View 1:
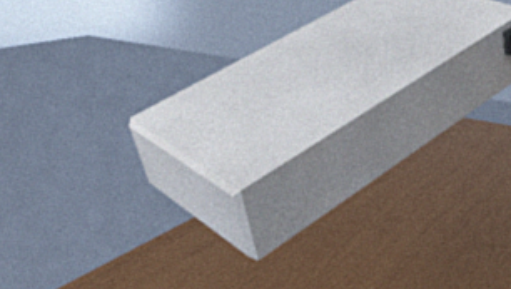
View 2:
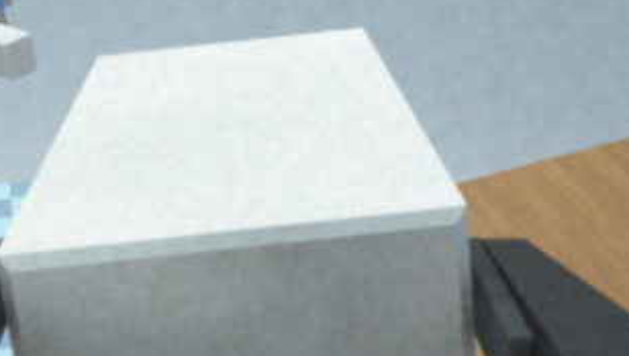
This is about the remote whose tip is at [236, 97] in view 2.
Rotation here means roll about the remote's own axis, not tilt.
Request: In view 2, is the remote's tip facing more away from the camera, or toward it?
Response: away
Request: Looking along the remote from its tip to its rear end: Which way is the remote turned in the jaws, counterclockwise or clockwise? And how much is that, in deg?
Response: clockwise, 6°
